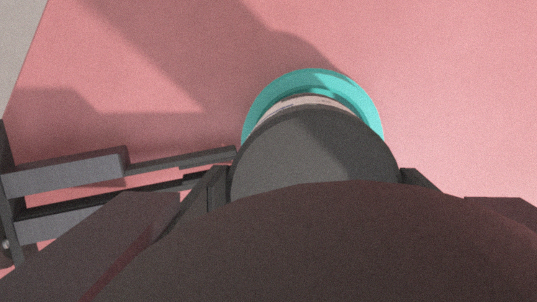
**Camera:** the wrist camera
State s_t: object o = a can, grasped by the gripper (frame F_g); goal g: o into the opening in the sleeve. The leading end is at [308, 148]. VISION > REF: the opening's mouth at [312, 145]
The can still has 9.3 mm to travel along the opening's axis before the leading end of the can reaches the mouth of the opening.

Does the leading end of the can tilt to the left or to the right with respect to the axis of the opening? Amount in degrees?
left, 2 degrees
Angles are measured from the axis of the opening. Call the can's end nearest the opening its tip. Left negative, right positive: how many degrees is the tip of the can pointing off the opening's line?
-2°
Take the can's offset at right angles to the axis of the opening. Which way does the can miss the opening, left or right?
left
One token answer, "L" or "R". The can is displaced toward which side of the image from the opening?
L
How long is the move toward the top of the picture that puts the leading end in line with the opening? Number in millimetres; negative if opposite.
0.0
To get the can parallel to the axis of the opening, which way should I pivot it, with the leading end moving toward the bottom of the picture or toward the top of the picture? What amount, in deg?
up, 1 degree
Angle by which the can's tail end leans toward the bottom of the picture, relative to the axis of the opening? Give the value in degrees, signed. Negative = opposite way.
-1
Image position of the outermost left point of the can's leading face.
[256, 148]
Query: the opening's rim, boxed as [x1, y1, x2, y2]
[255, 88, 369, 200]
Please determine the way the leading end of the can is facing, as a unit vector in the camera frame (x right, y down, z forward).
[-0.01, -0.16, 0.99]
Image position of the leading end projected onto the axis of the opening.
[312, 148]
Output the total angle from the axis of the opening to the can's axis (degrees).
3 degrees
